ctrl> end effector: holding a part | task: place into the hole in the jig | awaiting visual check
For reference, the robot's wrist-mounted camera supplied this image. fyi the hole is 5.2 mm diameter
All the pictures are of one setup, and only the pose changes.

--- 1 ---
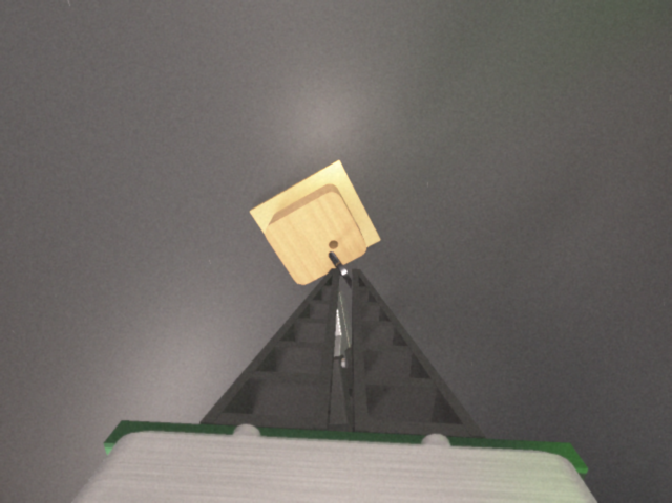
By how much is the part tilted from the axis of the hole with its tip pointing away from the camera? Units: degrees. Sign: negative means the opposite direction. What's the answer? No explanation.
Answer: -2

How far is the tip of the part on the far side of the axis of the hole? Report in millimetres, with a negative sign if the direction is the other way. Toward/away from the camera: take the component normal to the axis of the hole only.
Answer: 4

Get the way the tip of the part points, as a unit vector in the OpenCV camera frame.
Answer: [-0.25, -0.35, 0.90]

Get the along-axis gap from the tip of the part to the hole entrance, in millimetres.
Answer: 4 mm

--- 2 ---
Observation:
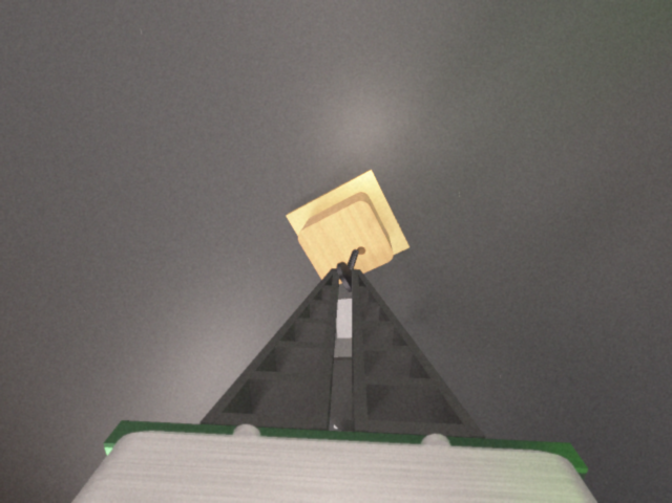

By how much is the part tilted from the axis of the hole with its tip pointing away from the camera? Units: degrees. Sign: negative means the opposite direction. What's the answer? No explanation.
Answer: -3

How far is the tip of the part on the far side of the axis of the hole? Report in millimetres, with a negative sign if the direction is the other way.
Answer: -3

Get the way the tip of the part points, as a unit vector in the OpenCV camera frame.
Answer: [0.20, -0.40, 0.90]

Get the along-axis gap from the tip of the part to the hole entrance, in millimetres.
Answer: 12 mm
